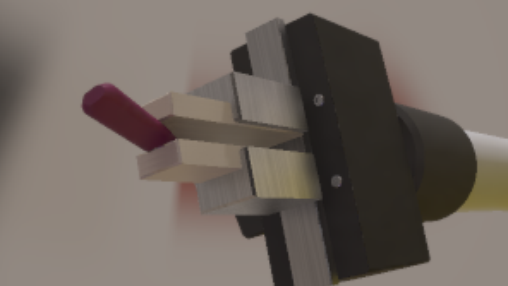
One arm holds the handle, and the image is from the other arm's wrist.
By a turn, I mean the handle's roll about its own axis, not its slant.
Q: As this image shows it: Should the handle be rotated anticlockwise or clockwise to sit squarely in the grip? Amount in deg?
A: Clockwise, 25°
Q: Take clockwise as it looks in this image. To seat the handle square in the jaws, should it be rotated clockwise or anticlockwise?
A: Clockwise
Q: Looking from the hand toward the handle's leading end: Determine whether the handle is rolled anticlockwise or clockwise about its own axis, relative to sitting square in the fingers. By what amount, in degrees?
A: Clockwise, 25°
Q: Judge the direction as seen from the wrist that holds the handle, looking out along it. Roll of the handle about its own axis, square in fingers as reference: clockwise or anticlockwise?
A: Clockwise
